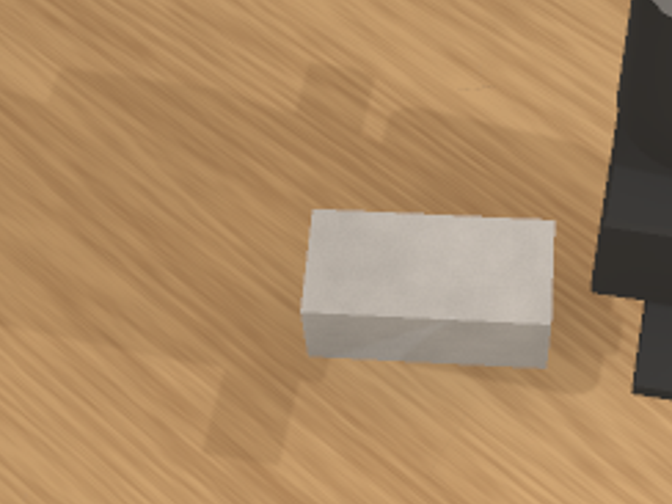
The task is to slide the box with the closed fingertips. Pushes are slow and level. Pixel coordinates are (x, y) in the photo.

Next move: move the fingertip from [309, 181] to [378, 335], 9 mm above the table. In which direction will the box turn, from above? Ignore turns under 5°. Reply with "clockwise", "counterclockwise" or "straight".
counterclockwise
